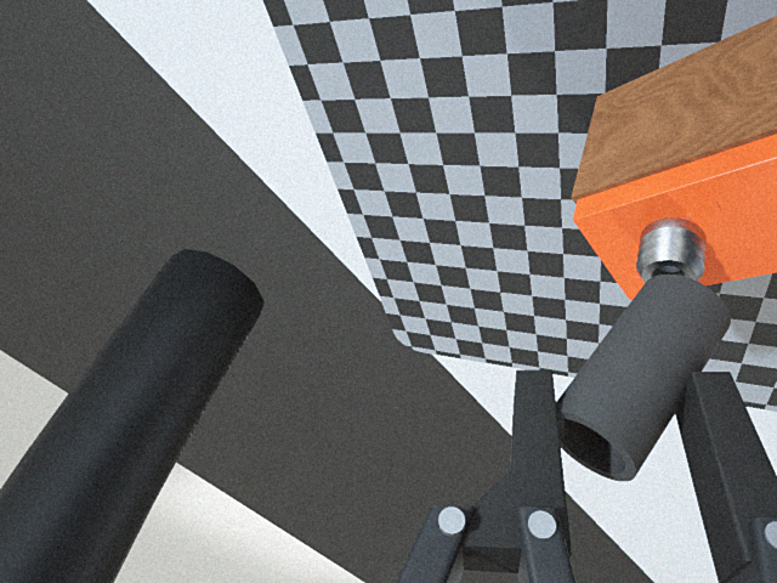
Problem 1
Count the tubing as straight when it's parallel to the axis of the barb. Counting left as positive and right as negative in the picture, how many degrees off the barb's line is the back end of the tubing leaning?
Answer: 21°
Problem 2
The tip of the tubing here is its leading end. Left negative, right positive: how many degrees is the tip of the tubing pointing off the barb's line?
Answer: 21°
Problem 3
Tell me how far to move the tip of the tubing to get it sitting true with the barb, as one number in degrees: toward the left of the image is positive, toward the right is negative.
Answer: 21°
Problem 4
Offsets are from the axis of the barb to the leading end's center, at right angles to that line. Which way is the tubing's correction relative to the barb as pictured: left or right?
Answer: Left
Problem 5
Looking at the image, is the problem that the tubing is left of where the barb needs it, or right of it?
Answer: It's right of it.
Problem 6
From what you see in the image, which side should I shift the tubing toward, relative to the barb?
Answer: The left
